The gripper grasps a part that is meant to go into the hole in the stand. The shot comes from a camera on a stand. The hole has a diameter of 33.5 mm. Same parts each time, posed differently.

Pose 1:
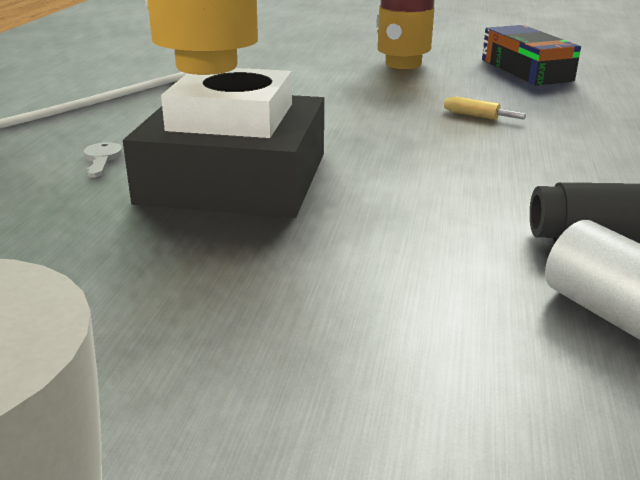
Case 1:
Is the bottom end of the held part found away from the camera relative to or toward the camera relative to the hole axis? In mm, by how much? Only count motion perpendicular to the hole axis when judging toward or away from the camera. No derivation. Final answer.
Toward, 4 mm
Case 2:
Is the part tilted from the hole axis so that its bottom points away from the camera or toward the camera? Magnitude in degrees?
0°
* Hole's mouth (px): [237, 81]
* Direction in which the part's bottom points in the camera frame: [-0.01, 0.87, 0.48]

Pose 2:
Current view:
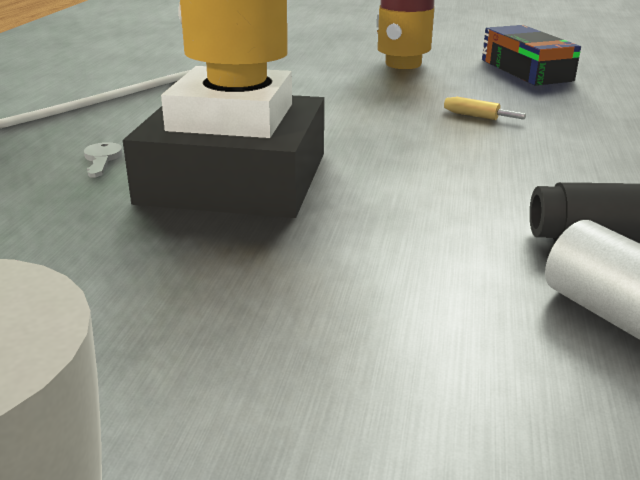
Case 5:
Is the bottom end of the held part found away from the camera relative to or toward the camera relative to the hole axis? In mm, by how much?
0 mm
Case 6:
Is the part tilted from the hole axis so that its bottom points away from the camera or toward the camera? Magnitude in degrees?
0°
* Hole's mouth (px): [237, 81]
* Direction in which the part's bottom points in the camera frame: [-0.01, 0.87, 0.48]

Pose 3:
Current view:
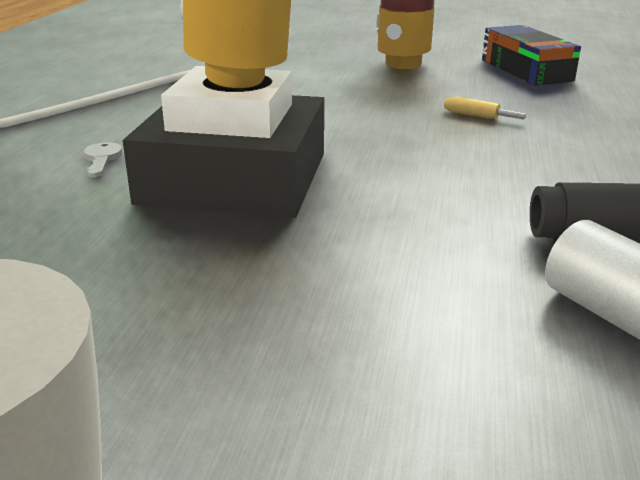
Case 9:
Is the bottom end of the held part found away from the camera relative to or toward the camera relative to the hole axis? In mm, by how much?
Away, 2 mm
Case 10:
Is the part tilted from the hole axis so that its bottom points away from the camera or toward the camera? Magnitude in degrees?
Away, 7°
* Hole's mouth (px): [237, 81]
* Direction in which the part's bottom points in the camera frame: [-0.10, 0.81, 0.58]

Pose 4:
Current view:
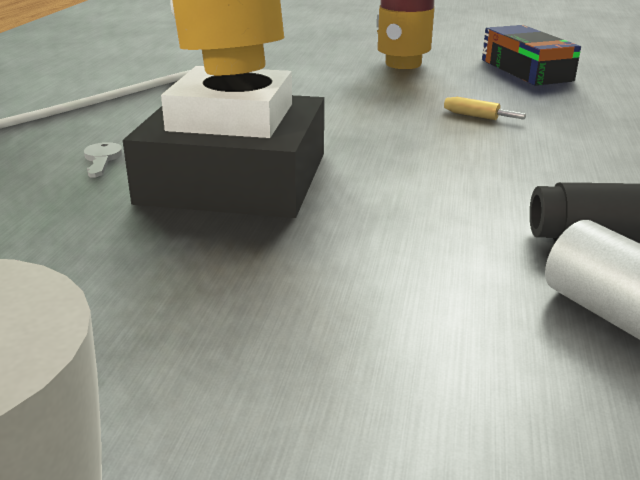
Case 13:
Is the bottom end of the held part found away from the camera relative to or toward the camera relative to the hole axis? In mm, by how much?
Toward, 6 mm
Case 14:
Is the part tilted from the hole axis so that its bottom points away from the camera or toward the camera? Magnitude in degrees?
Toward, 8°
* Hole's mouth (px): [237, 81]
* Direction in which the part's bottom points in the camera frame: [0.09, 0.92, 0.37]

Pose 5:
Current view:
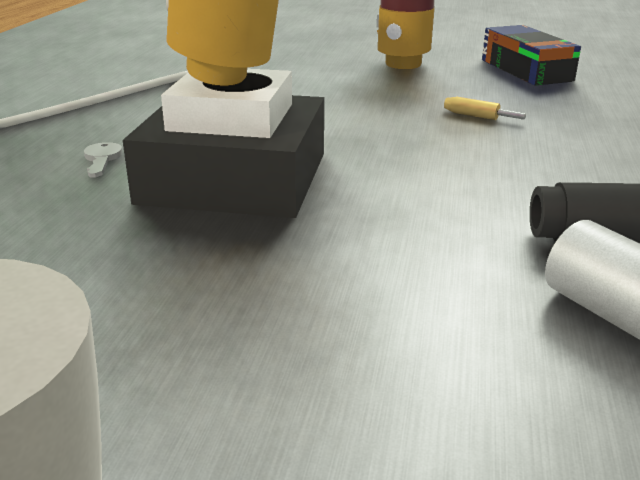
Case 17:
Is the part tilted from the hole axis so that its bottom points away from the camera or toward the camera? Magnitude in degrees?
Away, 8°
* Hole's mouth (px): [237, 81]
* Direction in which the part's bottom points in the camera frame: [-0.18, 0.80, 0.58]

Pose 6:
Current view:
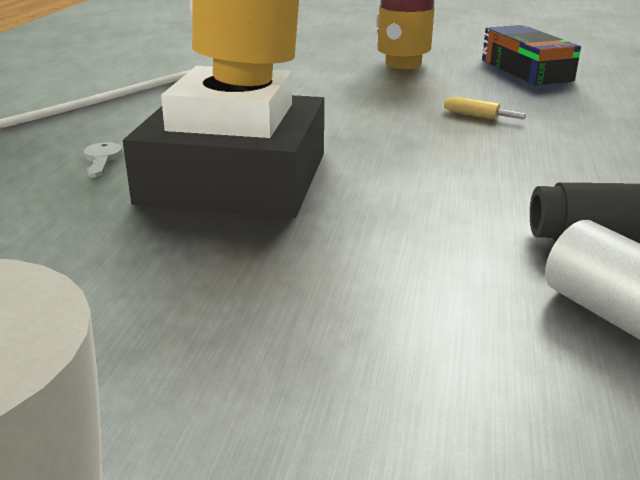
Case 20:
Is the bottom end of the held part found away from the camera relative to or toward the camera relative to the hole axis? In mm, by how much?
Away, 2 mm
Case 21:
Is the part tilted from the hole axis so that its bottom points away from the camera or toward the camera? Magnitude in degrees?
Toward, 1°
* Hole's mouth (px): [237, 81]
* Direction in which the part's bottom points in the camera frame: [-0.09, 0.88, 0.46]

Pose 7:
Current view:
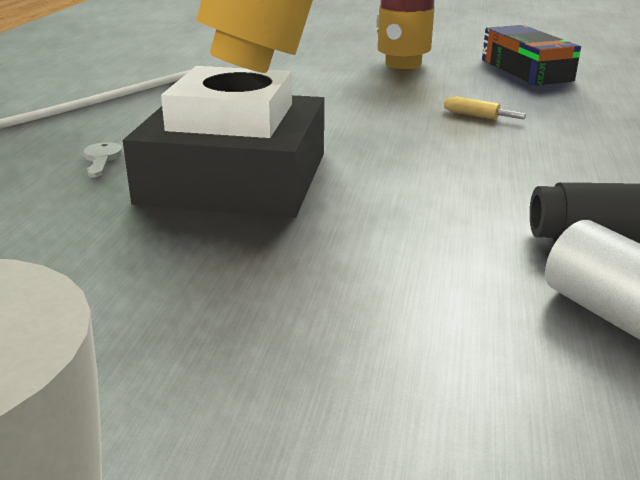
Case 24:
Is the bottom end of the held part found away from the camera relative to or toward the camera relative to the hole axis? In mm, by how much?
Toward, 1 mm
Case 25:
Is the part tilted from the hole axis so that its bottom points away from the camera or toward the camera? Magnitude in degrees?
Toward, 10°
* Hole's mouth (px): [237, 81]
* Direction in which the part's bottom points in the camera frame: [-0.32, 0.91, 0.27]

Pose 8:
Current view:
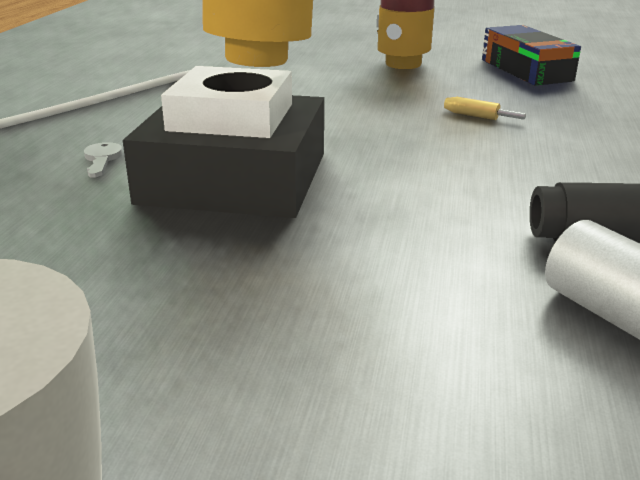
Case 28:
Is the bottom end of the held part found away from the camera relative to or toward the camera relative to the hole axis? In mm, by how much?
Toward, 14 mm
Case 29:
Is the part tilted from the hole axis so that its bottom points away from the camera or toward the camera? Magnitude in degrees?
Toward, 2°
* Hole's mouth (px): [237, 81]
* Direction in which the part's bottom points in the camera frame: [-0.06, 0.89, 0.44]
